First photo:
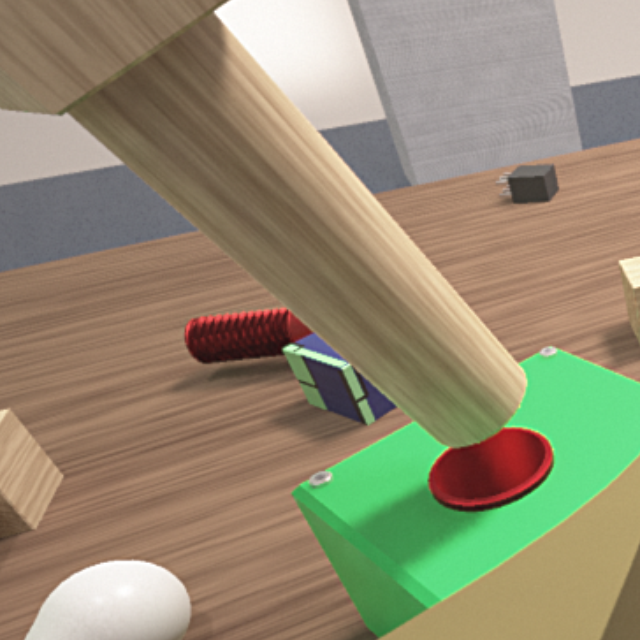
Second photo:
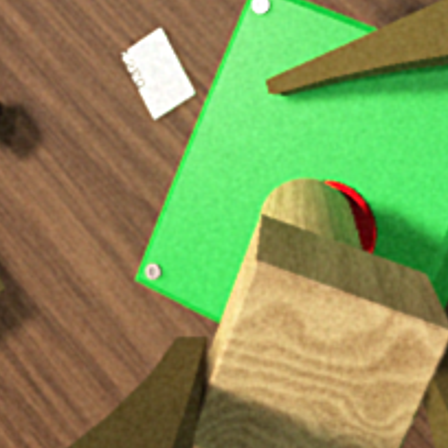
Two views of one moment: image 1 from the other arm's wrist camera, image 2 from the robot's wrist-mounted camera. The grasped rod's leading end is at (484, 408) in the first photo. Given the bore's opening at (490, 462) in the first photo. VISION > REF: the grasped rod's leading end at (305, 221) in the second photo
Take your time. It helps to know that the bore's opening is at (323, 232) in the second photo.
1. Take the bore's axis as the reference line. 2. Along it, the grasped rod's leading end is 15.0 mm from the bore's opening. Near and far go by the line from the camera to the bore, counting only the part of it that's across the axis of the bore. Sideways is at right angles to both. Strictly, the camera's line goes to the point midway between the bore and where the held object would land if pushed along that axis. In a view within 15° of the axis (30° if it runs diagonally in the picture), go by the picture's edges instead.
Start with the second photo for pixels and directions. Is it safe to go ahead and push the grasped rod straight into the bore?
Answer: No. Swing the grasped rod's tail end 12.8° up in the image and 17.6° away from the camera, pivoting on its leading end. Move the grasped rod 3.0 mm down in the image. Then slide it straight in.
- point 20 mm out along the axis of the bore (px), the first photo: (464, 386)
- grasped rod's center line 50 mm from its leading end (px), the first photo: (297, 218)
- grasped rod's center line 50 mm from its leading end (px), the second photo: (309, 277)
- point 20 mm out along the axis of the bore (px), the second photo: (299, 235)
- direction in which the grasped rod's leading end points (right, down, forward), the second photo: [0.00, -0.30, 0.95]
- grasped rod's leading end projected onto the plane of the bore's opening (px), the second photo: (323, 220)
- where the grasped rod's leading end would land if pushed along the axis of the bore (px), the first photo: (502, 463)

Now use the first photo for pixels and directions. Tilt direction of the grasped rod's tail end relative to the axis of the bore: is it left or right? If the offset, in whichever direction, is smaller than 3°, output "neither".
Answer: left

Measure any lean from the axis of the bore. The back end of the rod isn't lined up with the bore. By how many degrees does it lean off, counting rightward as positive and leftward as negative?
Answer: -20.7°

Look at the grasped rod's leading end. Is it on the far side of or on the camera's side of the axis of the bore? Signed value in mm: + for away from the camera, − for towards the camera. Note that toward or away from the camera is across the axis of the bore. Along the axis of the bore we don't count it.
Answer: -2.0

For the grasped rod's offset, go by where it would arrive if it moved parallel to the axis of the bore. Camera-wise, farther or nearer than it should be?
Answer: Nearer
